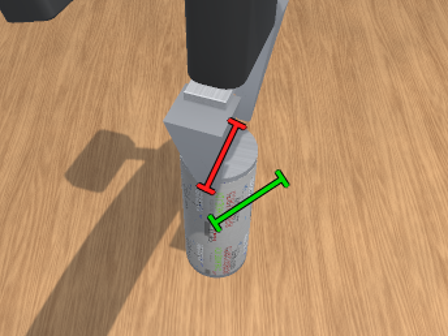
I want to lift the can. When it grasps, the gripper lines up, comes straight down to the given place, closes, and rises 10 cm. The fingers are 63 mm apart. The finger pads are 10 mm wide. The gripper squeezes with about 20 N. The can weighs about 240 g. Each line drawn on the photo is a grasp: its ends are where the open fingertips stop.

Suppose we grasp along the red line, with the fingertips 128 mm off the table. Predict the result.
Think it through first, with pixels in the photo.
Open fingertips: (205, 188) and (236, 123)
Way in: clear.
The fingers overlap it by 6 mm from their tips.
Width at the pads: 52 mm
Once gripped, the pads press on it head-on.
Weight: about 240 g
Center of mass: (217, 206), 2 mm horizontally from the middle of where it's gripped
The pads can hold that.
Answer: It's held firmly, and lifts cleanly.
